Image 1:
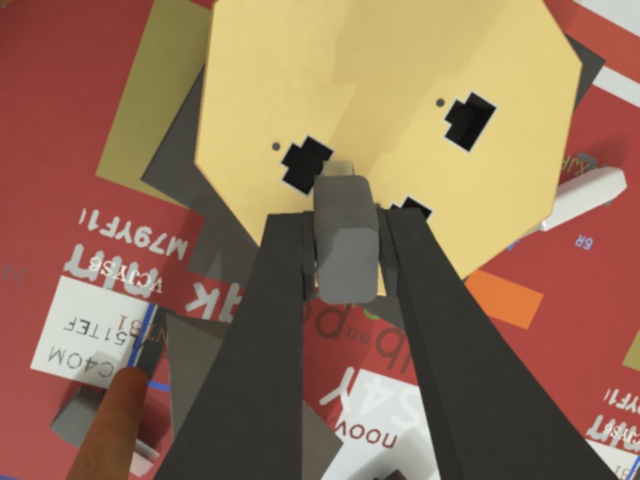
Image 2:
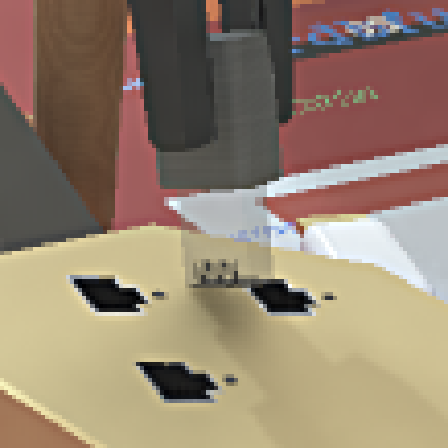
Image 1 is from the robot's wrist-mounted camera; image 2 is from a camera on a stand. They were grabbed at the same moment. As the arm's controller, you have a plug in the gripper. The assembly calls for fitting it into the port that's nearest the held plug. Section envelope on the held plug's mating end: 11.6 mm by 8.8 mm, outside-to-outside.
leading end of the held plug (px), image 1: (338, 183)
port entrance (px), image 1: (307, 165)
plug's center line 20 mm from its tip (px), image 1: (342, 223)
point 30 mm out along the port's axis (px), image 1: (311, 168)
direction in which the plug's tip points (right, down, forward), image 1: [-0.02, -0.49, 0.87]
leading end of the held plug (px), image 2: (230, 283)
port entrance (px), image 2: (276, 297)
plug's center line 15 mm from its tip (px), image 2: (221, 184)
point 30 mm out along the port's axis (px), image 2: (315, 112)
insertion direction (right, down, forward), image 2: [-0.20, 0.89, 0.41]
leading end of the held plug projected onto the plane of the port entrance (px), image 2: (227, 297)
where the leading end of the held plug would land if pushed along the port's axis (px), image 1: (337, 183)

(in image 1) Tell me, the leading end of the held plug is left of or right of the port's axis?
right

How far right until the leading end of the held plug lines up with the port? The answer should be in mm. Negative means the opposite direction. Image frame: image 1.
-7.1

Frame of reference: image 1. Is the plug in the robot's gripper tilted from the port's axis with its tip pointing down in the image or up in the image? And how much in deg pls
21° up

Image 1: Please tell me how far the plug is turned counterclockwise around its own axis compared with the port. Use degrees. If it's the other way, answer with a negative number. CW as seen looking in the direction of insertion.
33

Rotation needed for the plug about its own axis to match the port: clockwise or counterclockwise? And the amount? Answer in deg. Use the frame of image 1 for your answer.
33° clockwise

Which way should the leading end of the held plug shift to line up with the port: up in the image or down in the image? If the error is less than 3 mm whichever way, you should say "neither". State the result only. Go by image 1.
up

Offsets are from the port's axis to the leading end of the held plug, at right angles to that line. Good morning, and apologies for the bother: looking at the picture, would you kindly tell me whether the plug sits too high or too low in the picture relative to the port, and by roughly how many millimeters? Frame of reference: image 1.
Too low, by 4.1 mm

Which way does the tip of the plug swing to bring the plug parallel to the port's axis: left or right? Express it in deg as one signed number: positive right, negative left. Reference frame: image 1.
-1
